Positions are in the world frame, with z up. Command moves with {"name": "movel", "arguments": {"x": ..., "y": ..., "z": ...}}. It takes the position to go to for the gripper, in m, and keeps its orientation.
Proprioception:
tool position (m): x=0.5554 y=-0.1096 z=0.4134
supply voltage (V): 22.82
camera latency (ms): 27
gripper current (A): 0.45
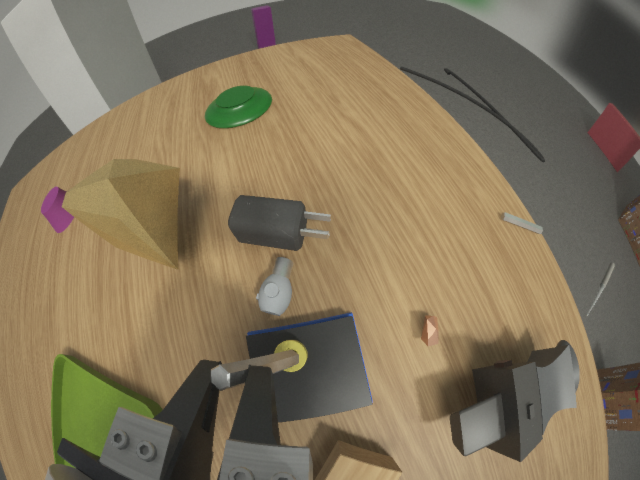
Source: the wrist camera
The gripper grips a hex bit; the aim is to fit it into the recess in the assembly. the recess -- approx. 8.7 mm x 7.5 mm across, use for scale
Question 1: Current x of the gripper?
0.5554 m
